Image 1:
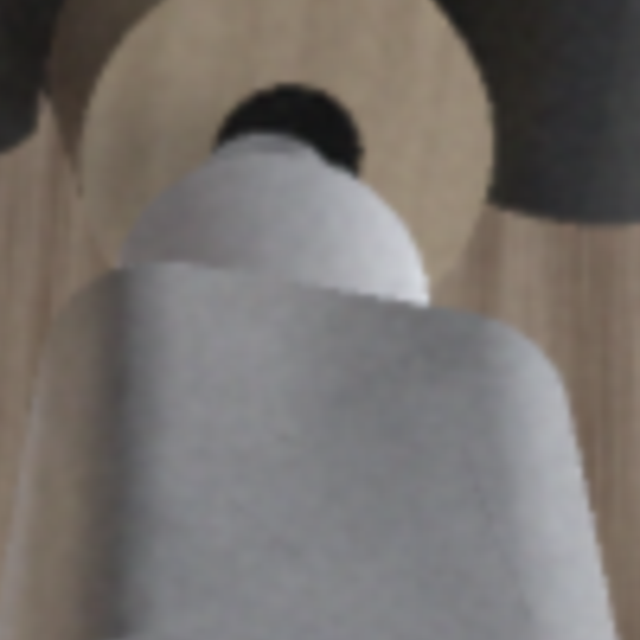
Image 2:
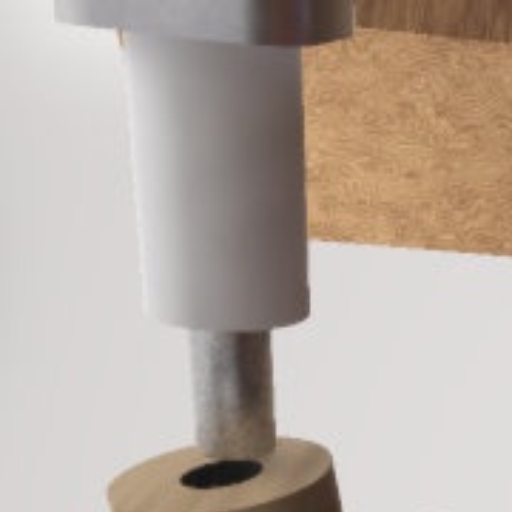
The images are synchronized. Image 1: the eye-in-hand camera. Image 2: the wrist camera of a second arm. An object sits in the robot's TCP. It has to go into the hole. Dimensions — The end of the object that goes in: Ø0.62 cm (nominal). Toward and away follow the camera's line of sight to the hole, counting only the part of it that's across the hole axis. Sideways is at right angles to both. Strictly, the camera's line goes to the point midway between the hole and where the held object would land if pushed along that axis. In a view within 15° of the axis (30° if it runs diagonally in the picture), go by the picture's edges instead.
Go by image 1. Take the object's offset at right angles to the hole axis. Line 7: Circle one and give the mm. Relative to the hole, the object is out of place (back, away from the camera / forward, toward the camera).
Back, away from the camera, 1 mm

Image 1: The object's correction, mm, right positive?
2 mm

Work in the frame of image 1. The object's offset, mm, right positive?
-2 mm

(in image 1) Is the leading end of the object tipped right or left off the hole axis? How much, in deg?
8 degrees right

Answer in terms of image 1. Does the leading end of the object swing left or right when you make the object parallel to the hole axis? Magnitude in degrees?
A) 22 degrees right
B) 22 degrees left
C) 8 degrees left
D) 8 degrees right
C
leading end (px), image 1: [264, 202]
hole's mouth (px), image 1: [287, 157]
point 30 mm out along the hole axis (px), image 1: [433, 435]
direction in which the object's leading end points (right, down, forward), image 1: [0.05, -0.22, 0.97]
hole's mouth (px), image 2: [221, 473]
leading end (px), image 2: [236, 448]
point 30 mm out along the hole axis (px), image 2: [134, 90]
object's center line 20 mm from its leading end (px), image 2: [223, 202]
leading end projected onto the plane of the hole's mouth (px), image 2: [240, 466]
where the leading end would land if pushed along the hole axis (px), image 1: [258, 190]
